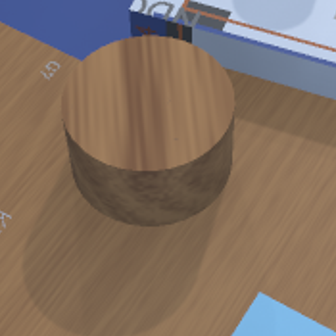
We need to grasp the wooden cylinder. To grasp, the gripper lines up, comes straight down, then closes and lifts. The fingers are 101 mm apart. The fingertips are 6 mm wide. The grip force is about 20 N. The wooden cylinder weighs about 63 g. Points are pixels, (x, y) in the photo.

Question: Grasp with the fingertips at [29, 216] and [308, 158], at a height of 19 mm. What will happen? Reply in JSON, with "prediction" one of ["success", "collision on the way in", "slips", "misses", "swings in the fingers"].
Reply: {"prediction": "slips"}
